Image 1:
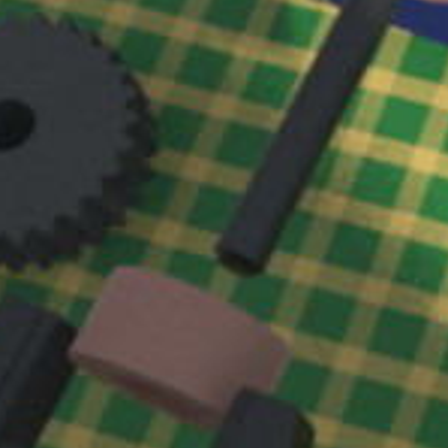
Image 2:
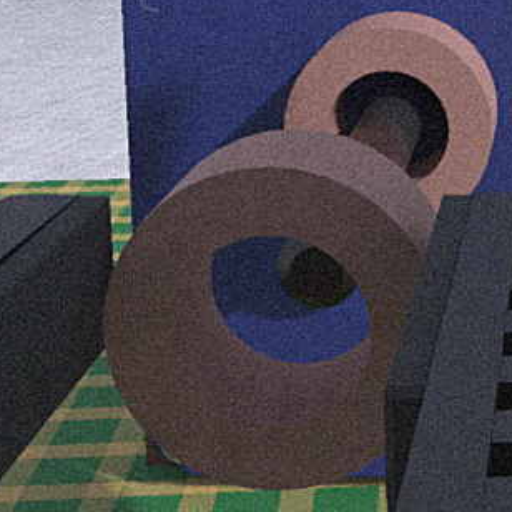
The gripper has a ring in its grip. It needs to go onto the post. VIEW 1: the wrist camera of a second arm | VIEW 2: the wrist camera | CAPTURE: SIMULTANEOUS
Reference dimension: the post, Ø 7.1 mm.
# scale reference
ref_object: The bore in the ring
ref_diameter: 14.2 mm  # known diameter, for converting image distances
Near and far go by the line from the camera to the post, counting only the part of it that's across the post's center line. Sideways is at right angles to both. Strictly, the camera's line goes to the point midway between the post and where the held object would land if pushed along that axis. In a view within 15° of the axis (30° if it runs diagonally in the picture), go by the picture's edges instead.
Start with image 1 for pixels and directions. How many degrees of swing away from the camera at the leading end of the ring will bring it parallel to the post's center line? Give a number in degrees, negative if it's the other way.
0

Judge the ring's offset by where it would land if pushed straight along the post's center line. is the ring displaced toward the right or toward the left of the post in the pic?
toward the left

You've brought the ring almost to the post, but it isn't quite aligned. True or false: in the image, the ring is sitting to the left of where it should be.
True

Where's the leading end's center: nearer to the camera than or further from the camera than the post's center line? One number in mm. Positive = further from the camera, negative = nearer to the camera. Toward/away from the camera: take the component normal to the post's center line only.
-1.8

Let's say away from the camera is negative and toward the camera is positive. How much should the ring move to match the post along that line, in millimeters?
-1.8 mm
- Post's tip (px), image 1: (234, 269)
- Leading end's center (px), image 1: (204, 312)
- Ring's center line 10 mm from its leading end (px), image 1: (167, 383)
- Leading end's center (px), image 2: (300, 277)
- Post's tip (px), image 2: (316, 273)
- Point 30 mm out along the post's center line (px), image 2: (242, 420)
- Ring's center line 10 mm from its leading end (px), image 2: (277, 321)
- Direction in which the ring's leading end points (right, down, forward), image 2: [-0.01, -0.15, 0.99]
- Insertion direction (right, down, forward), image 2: [-0.01, -0.15, 0.99]
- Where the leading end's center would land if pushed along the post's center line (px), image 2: (315, 250)
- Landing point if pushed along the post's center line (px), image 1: (230, 263)

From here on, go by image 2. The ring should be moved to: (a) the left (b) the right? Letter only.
b

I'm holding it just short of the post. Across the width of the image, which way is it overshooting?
To the left.
